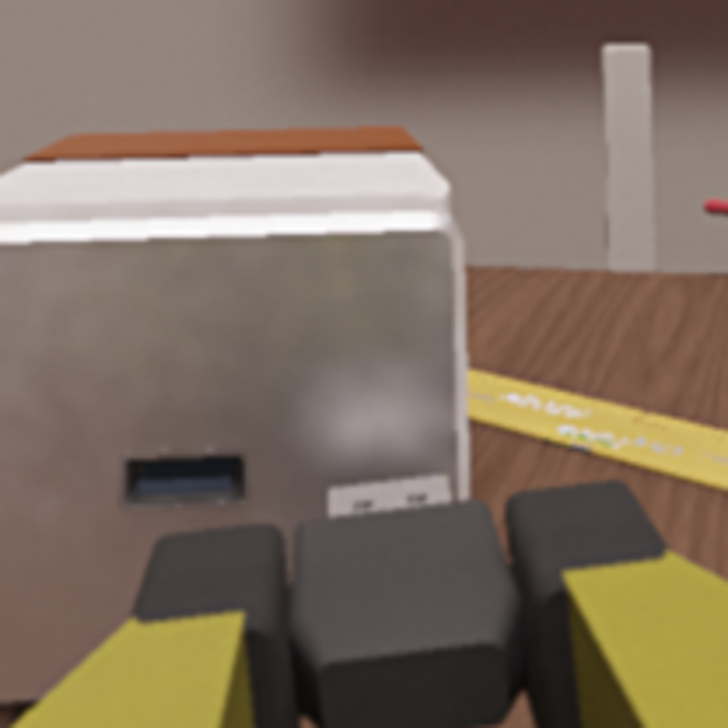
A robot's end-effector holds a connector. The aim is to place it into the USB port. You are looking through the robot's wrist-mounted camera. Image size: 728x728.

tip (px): (389, 503)
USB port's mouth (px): (184, 480)
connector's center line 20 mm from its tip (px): (400, 589)
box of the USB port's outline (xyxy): [123, 454, 244, 507]
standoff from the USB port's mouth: 5.8 mm
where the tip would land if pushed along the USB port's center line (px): (385, 483)
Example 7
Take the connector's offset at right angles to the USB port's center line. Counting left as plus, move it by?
21.1 mm
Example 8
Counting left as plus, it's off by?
-21.1 mm
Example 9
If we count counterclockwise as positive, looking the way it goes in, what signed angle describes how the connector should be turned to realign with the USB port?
-5.0°
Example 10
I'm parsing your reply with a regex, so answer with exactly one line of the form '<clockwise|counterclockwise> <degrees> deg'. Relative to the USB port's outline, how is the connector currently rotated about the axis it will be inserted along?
counterclockwise 5.0 deg
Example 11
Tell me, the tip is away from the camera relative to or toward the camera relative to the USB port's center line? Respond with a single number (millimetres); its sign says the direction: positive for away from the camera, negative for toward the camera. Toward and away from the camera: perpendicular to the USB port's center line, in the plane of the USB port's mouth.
0.1
